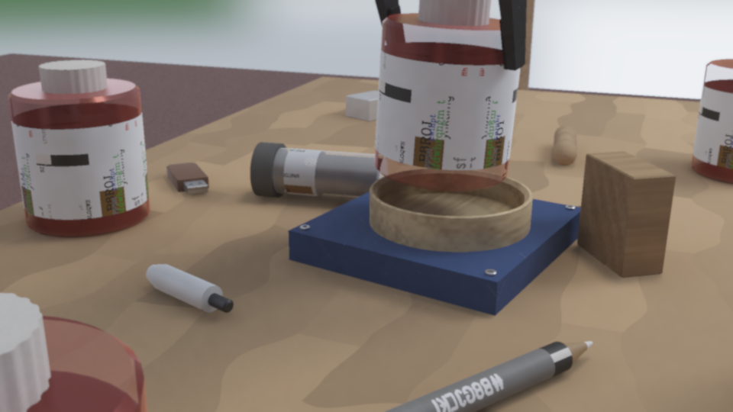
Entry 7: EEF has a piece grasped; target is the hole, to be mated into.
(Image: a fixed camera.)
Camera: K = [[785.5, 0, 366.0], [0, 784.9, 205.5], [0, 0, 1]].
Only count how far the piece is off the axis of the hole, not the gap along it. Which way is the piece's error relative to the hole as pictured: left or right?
Left
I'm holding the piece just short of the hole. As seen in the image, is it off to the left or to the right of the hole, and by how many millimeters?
To the left, 5.3 mm
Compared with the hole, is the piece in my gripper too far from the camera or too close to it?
It's too far from the camera.
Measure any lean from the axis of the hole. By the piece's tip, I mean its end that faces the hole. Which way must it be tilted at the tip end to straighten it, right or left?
right
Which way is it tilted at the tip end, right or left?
left
